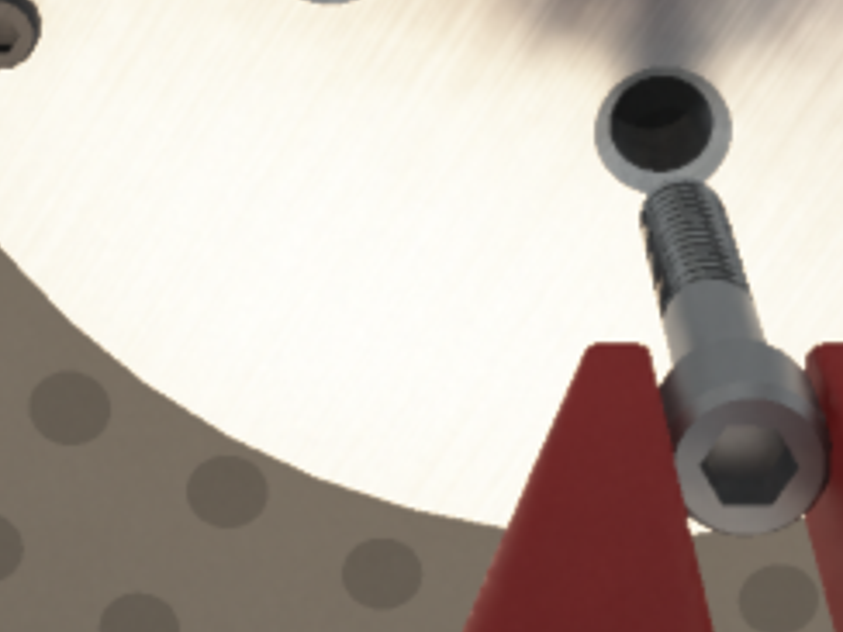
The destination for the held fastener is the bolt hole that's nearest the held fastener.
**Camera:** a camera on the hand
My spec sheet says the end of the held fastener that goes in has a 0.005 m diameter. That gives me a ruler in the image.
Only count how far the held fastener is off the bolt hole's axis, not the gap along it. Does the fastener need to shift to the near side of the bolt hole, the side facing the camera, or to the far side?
near
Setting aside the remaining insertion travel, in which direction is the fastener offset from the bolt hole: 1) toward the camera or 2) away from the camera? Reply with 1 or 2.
2
